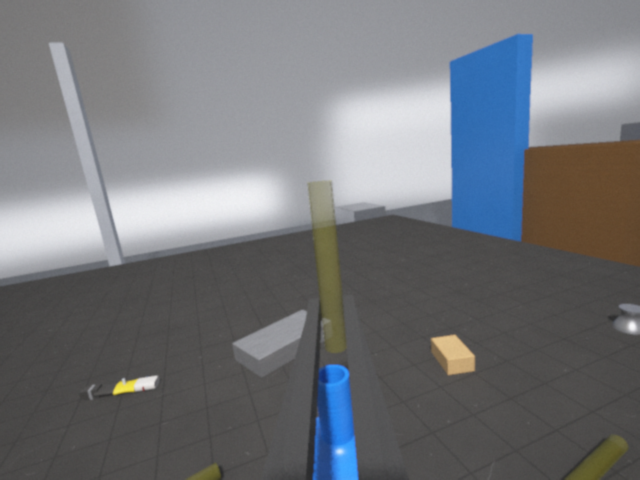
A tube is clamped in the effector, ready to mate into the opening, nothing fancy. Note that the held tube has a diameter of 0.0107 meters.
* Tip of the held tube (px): [336, 347]
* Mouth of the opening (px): [331, 375]
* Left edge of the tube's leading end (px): [325, 348]
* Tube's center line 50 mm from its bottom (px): [325, 245]
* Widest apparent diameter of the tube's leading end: 22 px
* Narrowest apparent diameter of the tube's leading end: 11 px
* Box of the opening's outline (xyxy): [317, 366, 344, 383]
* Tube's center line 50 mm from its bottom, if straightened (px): [325, 245]
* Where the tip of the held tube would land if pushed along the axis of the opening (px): [337, 359]
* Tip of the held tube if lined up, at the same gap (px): [329, 361]
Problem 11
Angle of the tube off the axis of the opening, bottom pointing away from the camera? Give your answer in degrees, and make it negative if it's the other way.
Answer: -1
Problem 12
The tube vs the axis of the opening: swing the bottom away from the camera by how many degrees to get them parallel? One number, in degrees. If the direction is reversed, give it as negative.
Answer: 1
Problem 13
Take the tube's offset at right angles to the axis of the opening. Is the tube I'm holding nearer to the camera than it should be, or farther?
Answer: It's farther than it should be.
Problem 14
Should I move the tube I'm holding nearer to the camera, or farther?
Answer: I should move it nearer.
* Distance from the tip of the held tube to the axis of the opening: 12.0 mm
